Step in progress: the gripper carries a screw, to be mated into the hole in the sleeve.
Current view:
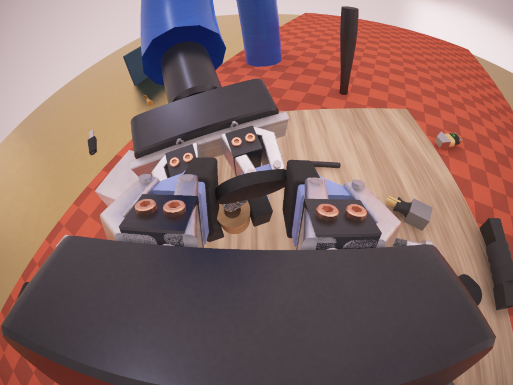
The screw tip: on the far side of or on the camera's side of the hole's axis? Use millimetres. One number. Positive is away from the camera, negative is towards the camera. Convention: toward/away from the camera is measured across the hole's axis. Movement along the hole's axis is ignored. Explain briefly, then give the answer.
Tip at x=229, y=204, hole at x=232, y=209
Gap along the axis ≈ 6.2 mm
Pushed straight in, it lands at x=230, y=207
Its miss has a component of 2.8 px away from the camera
Scale that way ≈ 1.86 px/mm
Offset = 2.8 / 1.86 = 1.5 mm
Answer: 1.5
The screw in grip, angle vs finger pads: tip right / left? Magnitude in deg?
29° left
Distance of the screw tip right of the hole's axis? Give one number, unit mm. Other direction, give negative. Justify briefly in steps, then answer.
Tip at x=229, y=204, hole at x=232, y=209
Gap along the axis ≈ 6.2 mm
Pushed straight in, it lands at x=230, y=207
Its miss has a component of 1.5 px left
Scale that way ≈ 1.92 px/mm
Offset = 1.5 / 1.92 = 0.8 mm
Answer: -0.8
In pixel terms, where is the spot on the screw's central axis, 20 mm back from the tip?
x=248, y=190
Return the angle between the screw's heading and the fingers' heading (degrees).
58
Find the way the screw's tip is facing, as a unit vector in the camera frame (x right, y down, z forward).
[-0.51, 0.34, 0.79]
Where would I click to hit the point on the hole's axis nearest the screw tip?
x=231, y=206
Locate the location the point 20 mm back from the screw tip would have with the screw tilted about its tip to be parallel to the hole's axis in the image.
x=225, y=191
